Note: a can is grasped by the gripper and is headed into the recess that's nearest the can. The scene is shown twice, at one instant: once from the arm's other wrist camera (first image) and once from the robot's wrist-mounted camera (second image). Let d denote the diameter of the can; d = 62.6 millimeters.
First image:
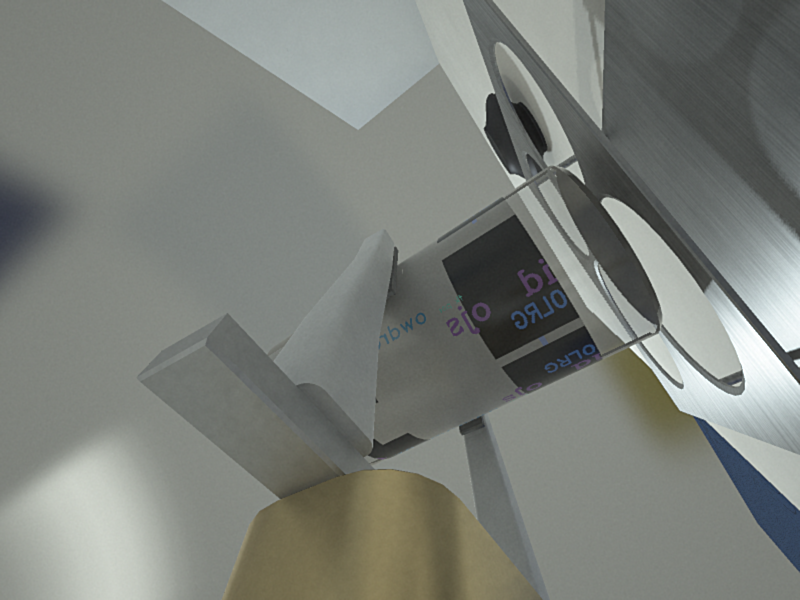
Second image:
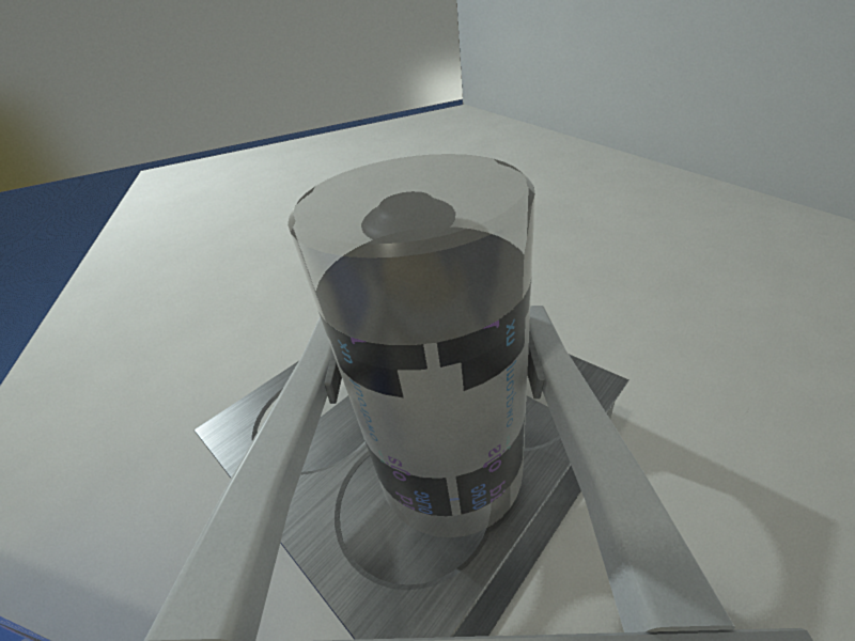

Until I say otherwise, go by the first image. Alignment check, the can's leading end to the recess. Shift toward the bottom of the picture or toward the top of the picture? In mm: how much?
down, 19.8 mm
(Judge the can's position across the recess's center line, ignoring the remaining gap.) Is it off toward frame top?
Yes
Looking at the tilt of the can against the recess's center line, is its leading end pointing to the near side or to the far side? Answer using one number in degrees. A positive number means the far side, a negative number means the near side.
0
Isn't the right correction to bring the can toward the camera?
No
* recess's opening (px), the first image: (656, 290)
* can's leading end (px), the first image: (604, 245)
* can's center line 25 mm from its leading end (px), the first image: (533, 285)
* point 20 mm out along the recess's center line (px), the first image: (594, 320)
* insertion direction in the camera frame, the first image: [0.81, -0.50, -0.30]
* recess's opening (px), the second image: (414, 498)
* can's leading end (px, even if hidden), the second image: (451, 466)
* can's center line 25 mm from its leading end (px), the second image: (445, 432)
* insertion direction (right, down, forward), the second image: [0.11, 0.78, 0.61]
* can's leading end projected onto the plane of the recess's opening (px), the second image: (452, 473)
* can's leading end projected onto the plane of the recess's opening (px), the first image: (621, 236)
